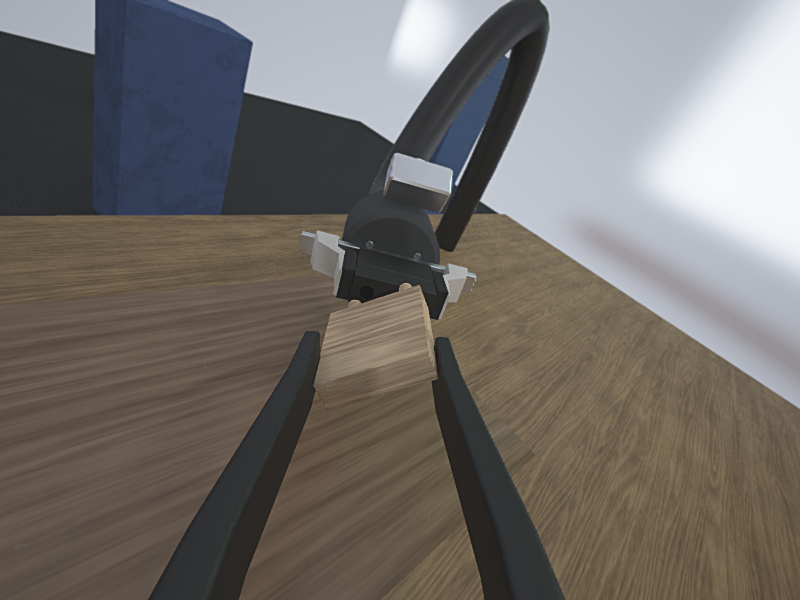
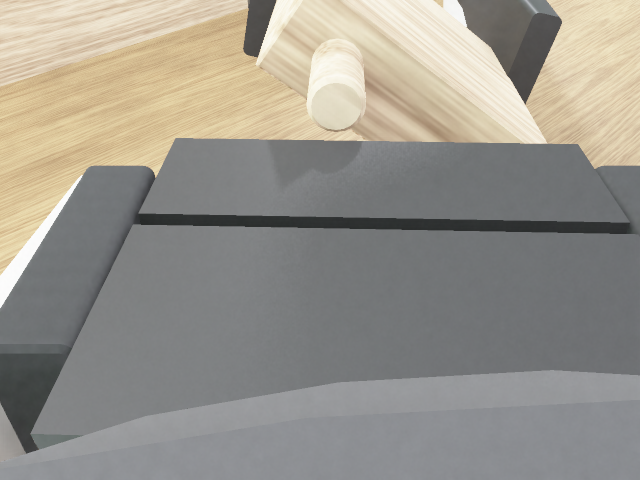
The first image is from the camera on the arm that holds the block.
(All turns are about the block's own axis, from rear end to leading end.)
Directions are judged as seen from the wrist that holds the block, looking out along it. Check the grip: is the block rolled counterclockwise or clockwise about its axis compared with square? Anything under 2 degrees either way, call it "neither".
Counterclockwise

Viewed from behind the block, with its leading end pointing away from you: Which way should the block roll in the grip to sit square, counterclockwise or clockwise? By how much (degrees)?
Clockwise, 24 degrees
